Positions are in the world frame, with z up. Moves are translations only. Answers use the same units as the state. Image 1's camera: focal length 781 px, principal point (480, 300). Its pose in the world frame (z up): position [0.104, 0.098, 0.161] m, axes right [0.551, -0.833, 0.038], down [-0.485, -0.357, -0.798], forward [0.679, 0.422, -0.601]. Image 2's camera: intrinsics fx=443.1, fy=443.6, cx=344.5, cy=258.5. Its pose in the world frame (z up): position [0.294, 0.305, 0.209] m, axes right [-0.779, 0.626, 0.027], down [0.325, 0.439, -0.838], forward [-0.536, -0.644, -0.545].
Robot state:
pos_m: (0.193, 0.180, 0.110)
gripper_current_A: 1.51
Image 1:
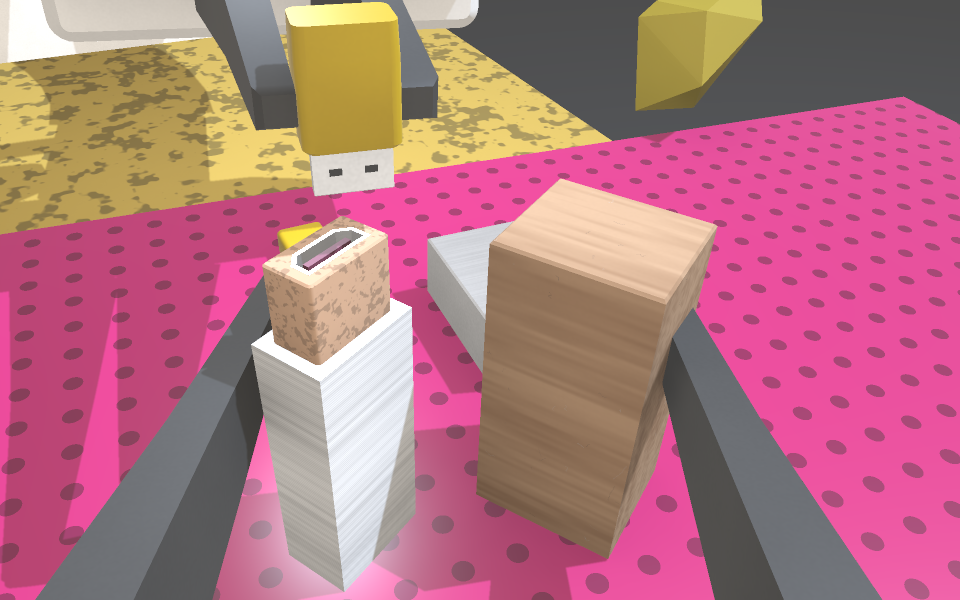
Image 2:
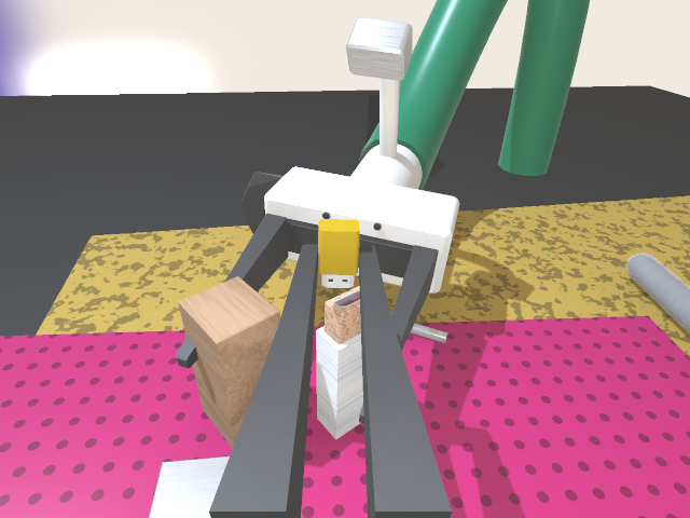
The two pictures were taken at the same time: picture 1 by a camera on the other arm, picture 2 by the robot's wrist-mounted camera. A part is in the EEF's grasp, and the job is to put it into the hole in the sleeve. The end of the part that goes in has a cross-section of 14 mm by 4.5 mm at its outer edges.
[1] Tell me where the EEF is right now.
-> (0.193, 0.180, 0.110)
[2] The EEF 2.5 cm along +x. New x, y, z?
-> (0.218, 0.180, 0.110)
